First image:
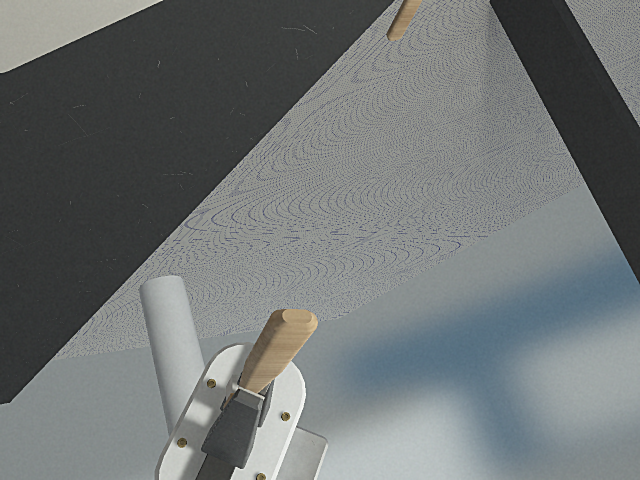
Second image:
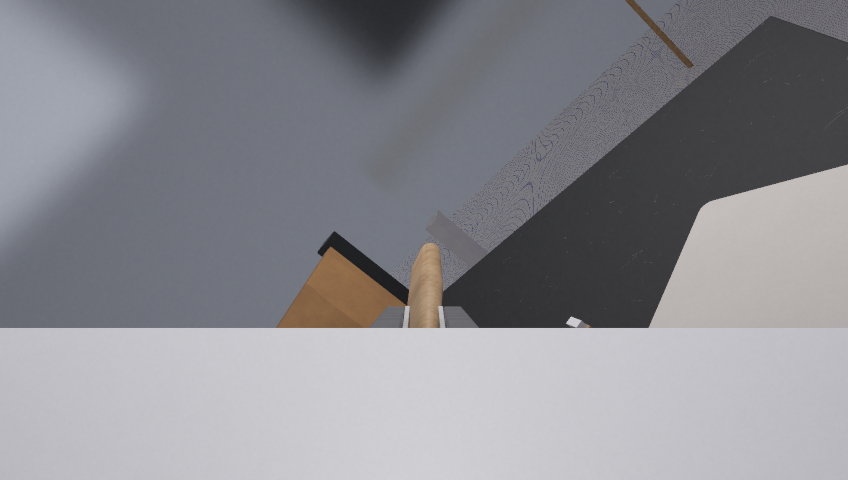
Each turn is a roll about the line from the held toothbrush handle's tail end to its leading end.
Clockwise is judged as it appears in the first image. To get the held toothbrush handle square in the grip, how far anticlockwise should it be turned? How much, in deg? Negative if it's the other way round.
-25
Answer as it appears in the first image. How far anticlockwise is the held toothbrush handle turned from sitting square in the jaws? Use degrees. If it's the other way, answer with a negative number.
25
